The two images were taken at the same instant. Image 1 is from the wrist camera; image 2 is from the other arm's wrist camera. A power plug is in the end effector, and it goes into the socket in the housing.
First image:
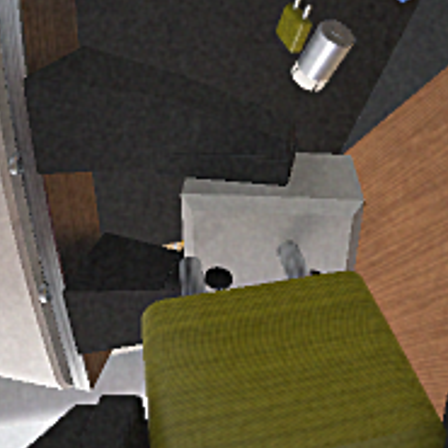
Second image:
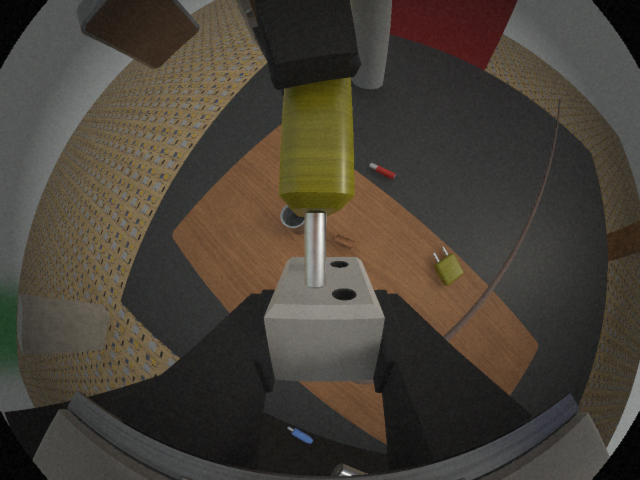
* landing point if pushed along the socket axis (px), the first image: [239, 249]
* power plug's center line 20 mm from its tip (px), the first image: [259, 325]
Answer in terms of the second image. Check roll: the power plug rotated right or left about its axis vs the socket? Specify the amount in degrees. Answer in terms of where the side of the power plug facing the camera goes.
4° right
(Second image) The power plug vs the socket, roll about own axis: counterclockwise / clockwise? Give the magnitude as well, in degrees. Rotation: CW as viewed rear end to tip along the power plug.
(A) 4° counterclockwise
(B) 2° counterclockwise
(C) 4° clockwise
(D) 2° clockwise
A
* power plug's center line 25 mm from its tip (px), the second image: [314, 176]
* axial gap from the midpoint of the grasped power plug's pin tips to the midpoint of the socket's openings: 2.6 mm
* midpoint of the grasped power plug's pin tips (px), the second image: [313, 276]
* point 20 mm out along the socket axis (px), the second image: [343, 204]
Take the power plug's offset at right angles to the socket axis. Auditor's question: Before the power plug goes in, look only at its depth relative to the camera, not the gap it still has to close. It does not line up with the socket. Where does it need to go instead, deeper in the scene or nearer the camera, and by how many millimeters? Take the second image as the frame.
Deeper in the scene, 5.3 mm
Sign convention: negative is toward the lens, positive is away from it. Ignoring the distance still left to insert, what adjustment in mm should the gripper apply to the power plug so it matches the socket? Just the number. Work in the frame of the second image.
5.3
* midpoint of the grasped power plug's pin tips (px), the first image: [238, 256]
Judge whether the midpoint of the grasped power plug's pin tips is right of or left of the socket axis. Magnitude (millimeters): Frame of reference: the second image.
7.3 mm left
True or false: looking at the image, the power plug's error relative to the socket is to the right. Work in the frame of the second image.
False
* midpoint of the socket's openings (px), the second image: [341, 277]
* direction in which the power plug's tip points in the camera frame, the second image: [-0.01, 1.00, 0.06]
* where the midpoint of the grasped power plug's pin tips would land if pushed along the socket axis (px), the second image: [313, 285]
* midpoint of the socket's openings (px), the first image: [265, 280]
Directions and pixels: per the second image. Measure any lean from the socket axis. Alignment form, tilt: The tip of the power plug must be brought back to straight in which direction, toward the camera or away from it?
The tip must be brought back 13° away from the camera.
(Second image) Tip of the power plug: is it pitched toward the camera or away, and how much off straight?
Toward, 13°
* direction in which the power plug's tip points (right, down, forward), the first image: [-0.22, -0.60, 0.77]
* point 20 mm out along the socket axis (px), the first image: [263, 348]
